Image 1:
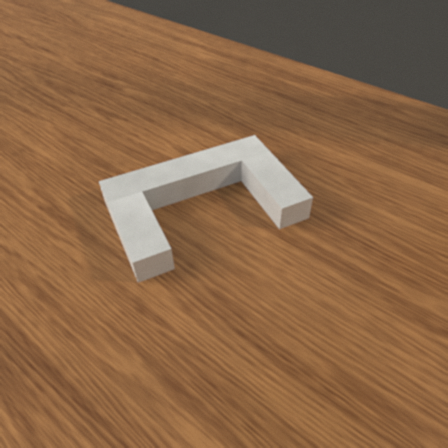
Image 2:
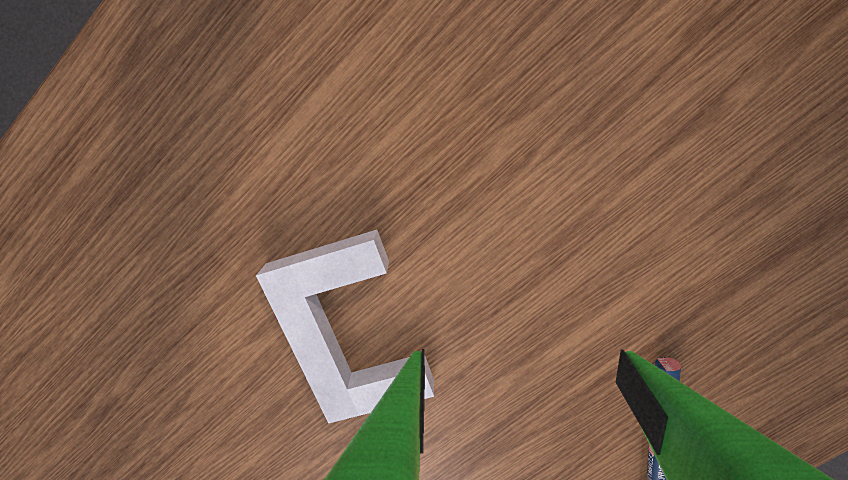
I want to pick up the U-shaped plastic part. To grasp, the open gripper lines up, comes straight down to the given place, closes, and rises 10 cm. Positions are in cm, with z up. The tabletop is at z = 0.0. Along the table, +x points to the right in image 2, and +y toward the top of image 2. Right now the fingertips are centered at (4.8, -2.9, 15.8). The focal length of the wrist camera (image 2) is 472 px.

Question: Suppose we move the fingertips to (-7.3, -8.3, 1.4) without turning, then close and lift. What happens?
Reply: It's held firmly, and lifts cleanly.

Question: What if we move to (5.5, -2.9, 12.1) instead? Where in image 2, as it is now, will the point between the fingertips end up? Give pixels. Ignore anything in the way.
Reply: (523, 307)

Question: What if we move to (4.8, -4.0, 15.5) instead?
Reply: (516, 387)

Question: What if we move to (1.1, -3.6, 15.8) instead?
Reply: (404, 380)

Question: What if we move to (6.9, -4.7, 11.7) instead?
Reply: (552, 341)

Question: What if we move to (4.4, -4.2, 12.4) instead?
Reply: (492, 340)

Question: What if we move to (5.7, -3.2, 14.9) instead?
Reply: (542, 356)

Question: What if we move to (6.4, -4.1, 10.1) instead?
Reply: (533, 309)

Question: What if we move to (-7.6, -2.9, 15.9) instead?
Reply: (133, 363)
